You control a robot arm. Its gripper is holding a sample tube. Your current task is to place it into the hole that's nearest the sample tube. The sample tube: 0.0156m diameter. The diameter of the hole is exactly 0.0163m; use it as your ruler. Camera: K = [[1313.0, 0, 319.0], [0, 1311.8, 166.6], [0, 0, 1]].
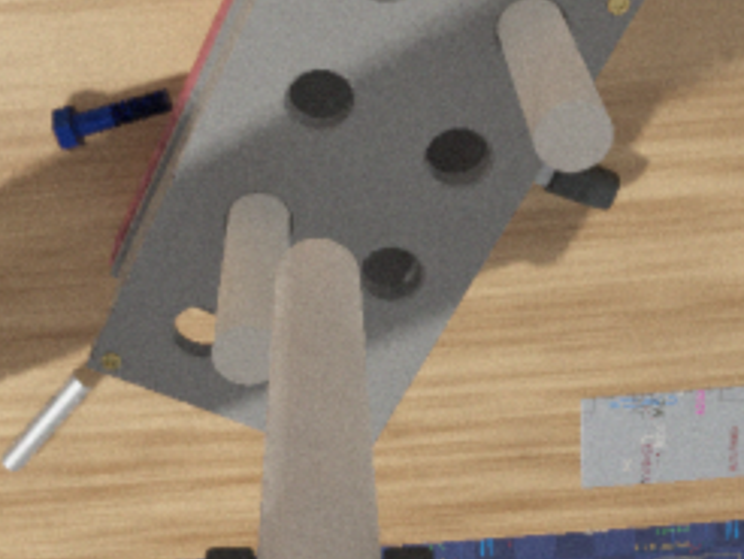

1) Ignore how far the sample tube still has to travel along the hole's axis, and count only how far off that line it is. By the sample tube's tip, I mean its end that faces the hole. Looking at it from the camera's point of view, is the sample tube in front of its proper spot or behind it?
front
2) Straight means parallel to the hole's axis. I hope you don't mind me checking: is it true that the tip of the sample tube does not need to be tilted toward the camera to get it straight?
No
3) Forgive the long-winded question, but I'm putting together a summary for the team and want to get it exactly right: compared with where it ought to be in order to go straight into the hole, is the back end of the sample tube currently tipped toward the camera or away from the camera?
Toward
